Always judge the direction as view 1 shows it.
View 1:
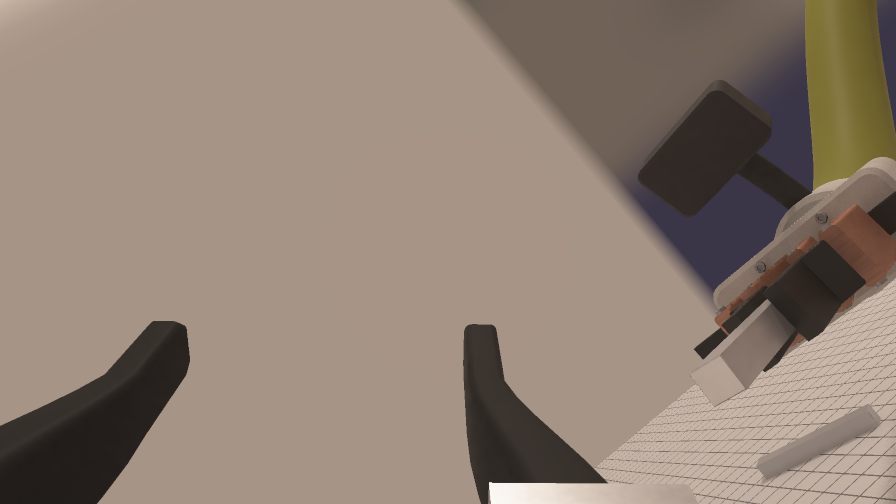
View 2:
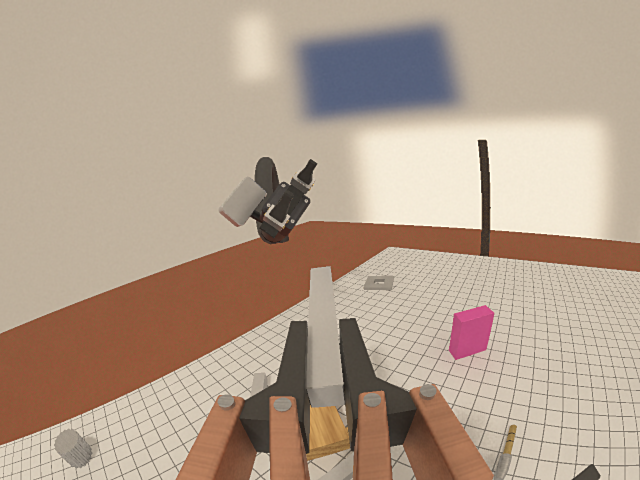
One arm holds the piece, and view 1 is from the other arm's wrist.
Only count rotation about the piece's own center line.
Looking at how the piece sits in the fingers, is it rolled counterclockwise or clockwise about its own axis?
clockwise
